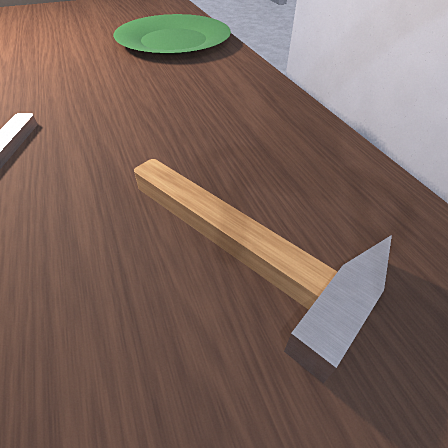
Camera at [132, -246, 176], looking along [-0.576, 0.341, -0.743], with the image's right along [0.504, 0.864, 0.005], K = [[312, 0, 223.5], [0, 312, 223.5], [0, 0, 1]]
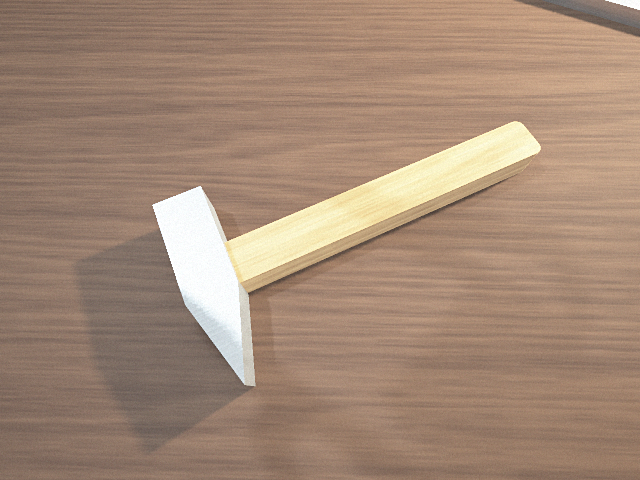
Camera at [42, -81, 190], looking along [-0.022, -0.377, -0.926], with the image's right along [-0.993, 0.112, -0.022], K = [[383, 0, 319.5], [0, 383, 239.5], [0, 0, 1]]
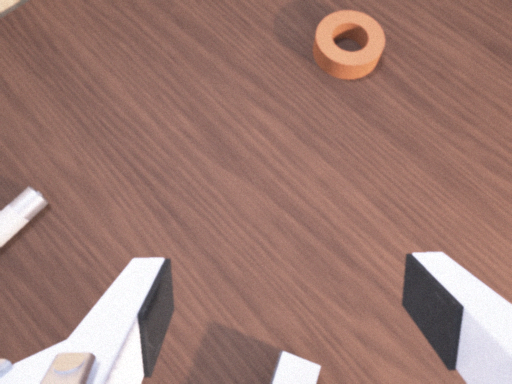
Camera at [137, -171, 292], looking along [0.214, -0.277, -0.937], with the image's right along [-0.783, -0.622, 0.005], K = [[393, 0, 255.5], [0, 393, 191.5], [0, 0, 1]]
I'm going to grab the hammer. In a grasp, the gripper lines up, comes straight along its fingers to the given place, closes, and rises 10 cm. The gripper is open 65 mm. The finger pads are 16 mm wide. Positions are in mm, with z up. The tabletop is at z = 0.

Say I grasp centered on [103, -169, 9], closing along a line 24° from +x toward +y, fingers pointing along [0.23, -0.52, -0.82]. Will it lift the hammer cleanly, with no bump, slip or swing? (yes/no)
yes
